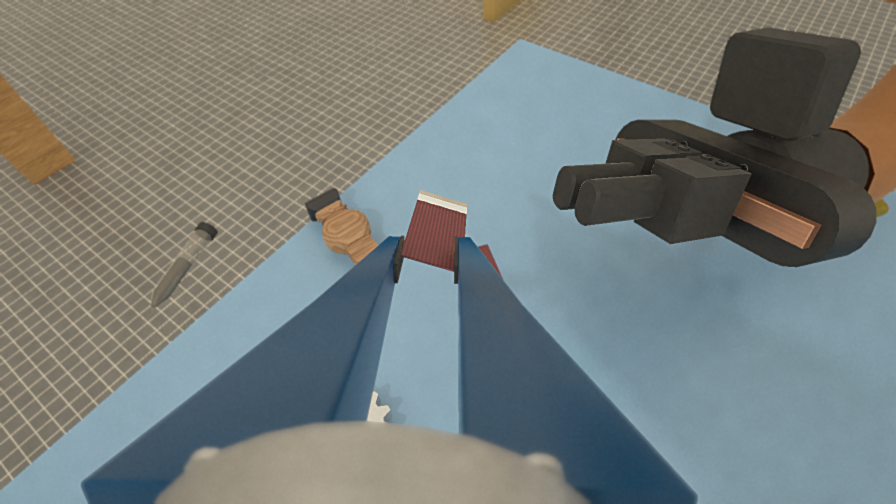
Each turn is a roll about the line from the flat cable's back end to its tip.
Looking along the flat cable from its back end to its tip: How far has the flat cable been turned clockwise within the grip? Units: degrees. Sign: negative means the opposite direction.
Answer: 17
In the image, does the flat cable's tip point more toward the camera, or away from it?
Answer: Away
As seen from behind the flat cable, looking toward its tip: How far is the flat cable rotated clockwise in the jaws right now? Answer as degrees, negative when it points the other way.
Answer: 17
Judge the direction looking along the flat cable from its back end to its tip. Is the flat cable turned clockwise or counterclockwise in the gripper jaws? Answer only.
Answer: Clockwise
